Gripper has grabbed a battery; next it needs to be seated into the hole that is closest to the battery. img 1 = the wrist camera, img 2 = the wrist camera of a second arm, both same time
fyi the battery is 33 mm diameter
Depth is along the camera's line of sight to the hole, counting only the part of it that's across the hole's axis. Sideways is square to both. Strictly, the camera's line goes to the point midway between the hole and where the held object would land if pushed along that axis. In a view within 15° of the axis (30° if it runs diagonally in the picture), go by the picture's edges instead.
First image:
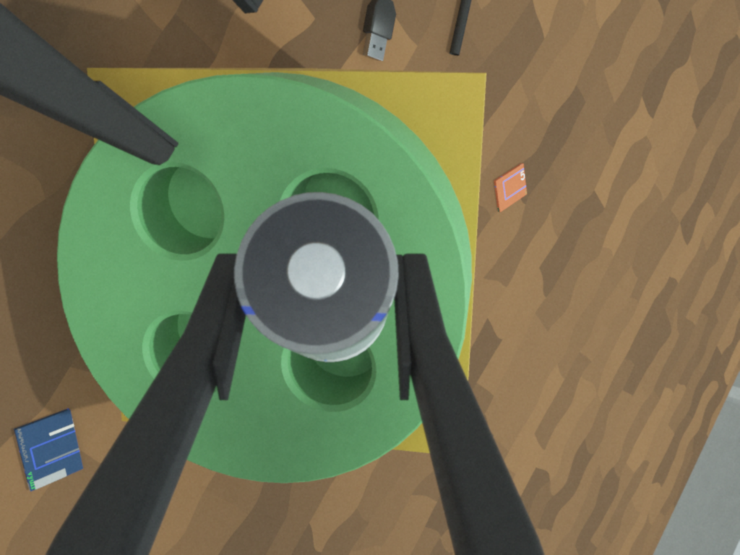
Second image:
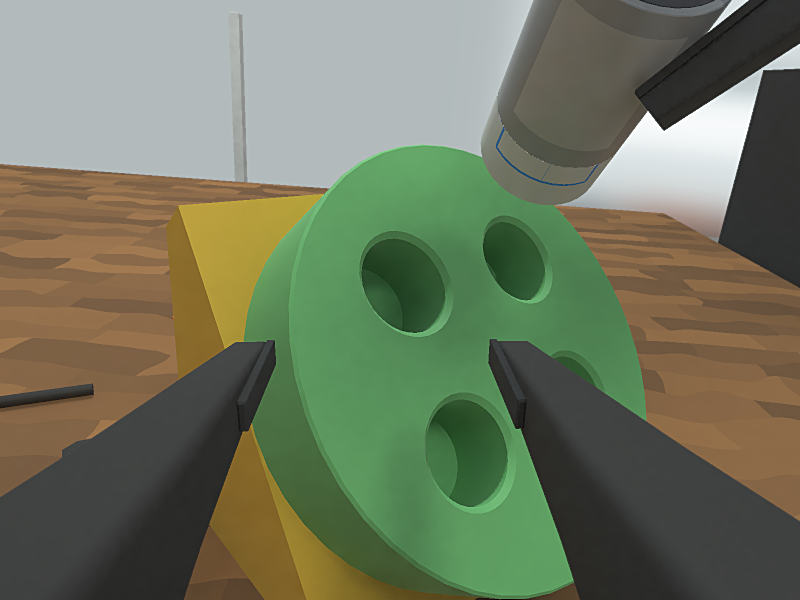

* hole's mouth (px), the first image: (327, 220)
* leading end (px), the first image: (330, 303)
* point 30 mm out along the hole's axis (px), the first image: (306, 239)
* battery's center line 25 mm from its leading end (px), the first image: (325, 293)
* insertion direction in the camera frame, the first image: [0.18, -0.29, 0.94]
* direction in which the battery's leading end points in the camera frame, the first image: [0.00, 0.14, 0.99]
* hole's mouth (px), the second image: (408, 282)
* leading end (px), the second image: (539, 153)
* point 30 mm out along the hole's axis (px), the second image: (466, 245)
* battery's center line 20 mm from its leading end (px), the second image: (567, 103)
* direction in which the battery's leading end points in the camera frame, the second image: [-0.12, 0.36, 0.92]
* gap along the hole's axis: 57.0 mm
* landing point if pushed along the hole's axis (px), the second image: (419, 239)
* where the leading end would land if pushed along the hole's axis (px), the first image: (365, 253)
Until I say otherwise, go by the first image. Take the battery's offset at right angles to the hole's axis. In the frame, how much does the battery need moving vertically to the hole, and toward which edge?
11.7 mm, toward the top edge
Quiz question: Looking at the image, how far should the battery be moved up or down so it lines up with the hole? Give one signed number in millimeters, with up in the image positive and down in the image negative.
+11.7 mm
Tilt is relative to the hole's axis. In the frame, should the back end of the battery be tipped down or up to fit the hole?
down
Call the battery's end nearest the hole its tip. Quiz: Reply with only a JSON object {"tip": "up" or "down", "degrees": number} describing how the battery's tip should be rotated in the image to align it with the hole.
{"tip": "up", "degrees": 25}
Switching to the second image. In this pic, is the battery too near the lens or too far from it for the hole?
Too far
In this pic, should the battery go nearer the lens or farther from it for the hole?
Nearer
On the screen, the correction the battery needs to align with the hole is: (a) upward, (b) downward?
(b) downward
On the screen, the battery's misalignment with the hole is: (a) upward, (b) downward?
(a) upward
